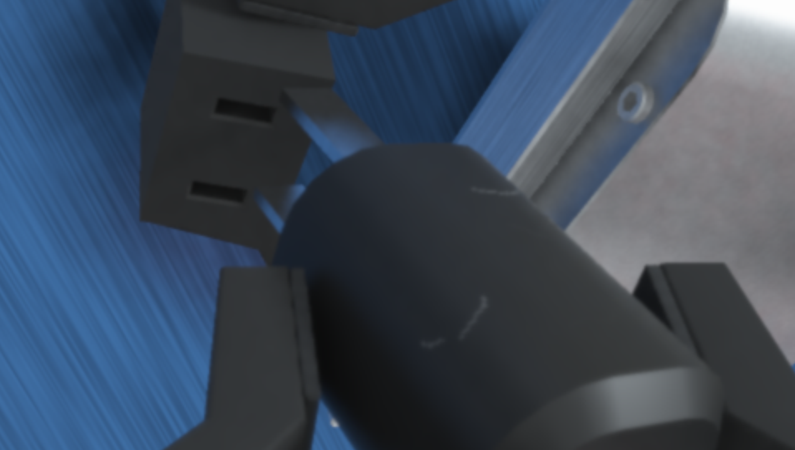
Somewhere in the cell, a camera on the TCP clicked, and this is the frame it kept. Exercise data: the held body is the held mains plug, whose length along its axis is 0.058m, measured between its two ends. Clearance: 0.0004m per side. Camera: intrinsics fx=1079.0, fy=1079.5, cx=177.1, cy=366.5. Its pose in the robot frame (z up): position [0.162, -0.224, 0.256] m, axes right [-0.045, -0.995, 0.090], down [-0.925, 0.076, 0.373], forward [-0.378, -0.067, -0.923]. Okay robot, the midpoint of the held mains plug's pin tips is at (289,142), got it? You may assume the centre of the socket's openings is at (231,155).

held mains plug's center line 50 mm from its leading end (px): (541,440)
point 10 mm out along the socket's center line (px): (235,210)
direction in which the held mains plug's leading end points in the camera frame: [-0.36, -0.65, 0.67]
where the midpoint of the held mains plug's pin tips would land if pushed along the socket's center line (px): (287,125)

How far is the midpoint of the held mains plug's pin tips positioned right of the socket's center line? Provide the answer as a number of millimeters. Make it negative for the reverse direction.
7

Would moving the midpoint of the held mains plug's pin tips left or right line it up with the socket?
left

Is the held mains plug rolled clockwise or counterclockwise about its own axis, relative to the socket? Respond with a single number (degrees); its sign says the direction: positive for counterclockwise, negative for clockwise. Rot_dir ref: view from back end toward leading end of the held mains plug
0

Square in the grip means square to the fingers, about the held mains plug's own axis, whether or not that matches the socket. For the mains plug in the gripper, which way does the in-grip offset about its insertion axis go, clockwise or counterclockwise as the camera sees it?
clockwise

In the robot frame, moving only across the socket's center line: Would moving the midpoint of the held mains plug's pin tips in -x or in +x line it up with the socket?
-x

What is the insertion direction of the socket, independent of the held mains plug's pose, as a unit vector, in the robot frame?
[0.47, -0.09, -0.88]

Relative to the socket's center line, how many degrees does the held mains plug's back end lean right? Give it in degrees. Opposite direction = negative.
21

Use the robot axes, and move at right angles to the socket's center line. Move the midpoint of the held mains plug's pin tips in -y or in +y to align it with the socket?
+y

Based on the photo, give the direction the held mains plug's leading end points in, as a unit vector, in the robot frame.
[0.36, 0.27, -0.89]

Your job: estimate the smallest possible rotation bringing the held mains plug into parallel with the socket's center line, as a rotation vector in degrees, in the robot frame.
[-18, -6, -9]

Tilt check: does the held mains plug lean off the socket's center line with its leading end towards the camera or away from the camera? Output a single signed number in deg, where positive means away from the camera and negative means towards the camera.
3

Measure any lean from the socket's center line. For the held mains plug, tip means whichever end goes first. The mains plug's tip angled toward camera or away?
away

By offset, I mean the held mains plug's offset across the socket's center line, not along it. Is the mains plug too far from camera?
No

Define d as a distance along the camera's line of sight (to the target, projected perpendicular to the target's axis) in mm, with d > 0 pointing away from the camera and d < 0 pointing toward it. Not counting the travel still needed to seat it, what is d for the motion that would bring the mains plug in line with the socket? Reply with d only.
3
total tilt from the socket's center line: 21°
